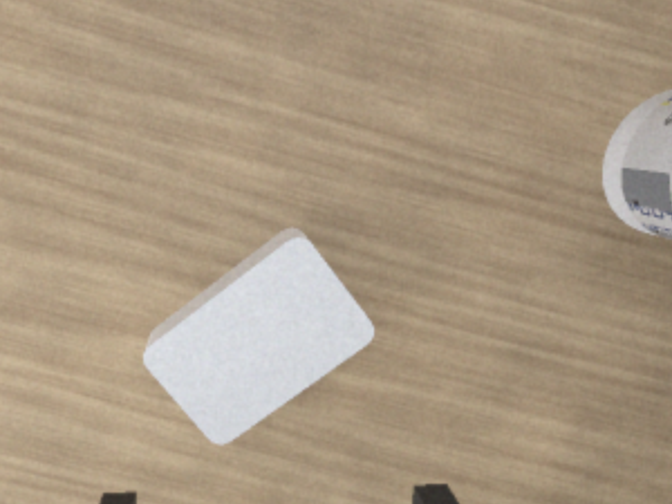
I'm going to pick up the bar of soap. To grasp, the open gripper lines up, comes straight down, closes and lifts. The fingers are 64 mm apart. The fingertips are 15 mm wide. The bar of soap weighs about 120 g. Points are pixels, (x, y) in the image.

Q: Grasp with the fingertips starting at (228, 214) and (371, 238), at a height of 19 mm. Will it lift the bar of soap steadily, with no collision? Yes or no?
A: No
